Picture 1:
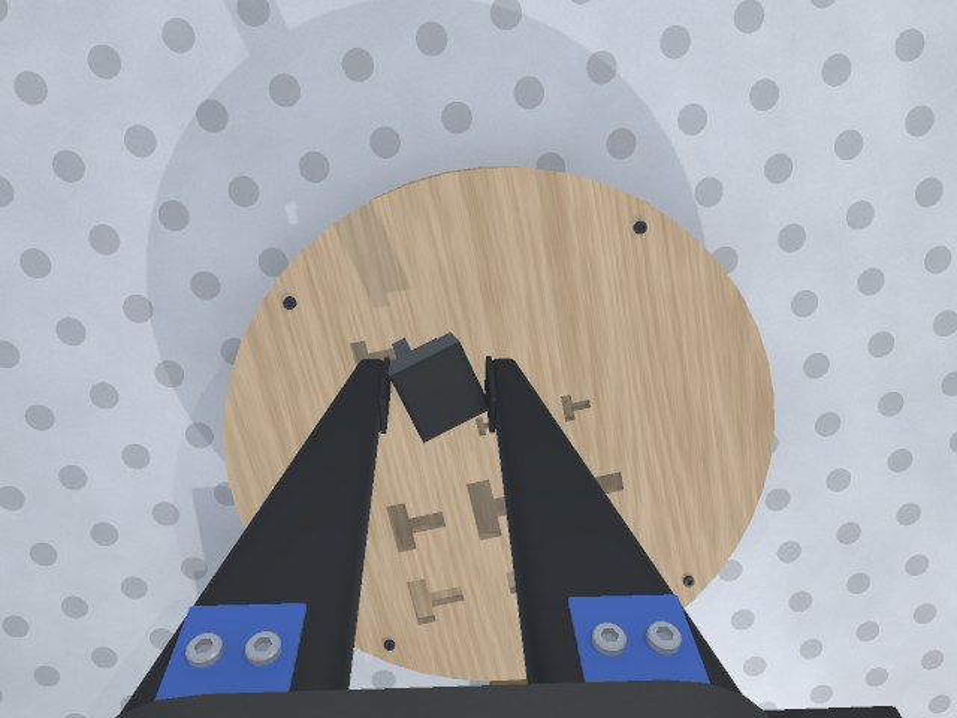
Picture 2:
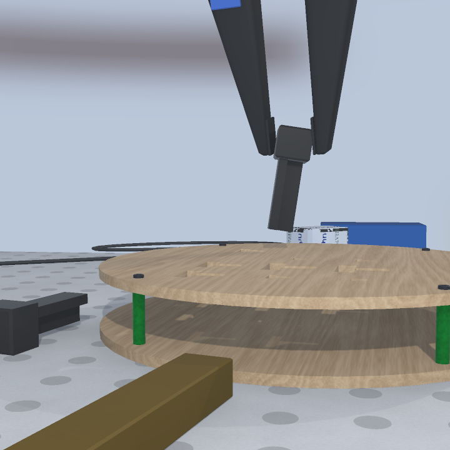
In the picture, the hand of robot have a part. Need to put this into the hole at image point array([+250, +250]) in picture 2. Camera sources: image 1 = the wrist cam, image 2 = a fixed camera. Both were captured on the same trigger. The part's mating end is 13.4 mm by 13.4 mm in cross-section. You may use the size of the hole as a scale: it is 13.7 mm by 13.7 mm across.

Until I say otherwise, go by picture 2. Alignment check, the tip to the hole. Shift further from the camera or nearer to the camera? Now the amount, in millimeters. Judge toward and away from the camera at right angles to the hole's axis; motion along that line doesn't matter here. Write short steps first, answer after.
Picture 2: tip at [280, 230], hole at [250, 250]
Picture 1: tip at [420, 353], hole at [374, 358]
Let g be the gap along the axis, d the offset away from picture 2's camera, and s the offset to the right in picture 2
s ≈ 16.3 mm
In picture 2 it looks 11.2 mm out along the axis: 0.99 g + 0.1 d = 11.2
In picture 1 it looks -6.1 mm out along the axis: 0.29 g - 0.72 d - 0.64 s = -6.1
Solving: g = 11.5 mm, d = -1.4 mm
Answer: 1.4 mm further
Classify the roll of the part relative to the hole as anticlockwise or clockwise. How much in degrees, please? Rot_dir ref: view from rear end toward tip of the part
13 degrees anticlockwise
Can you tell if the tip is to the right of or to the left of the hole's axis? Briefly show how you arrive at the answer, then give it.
Tip at [280, 230], hole at [250, 250]
Gap along the axis ≈ 11.5 mm
Pushed straight in, it lands at [279, 251]
Its miss has a component of 29.5 px to the right
Scale that way ≈ 1.82 px/mm
Offset = 29.5 / 1.82 = 16.2 mm
Answer: right
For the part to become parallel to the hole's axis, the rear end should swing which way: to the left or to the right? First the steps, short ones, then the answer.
Tip at [280, 230]
50 mm back along its center line: [293, 140]
If it were straight, that would be at [280, 138]
The difference has a component of 13.6 px to the right
At about 1.84 px/mm, that's 13.6 / 1.84 = 7.4 mm
Its rear end leans asin(7.4 / 50) = 9° that way, so its tip points to the left
Answer: left
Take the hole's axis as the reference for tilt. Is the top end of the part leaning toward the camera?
No
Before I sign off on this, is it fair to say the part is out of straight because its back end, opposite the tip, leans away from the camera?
Yes
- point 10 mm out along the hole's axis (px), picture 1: [372, 367]
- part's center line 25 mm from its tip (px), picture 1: [428, 368]
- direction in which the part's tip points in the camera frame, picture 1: [-0.17, -0.18, 0.97]
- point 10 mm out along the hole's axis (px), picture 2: [250, 232]
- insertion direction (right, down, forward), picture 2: [0.00, 1.00, 0.07]
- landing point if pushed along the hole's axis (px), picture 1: [420, 343]
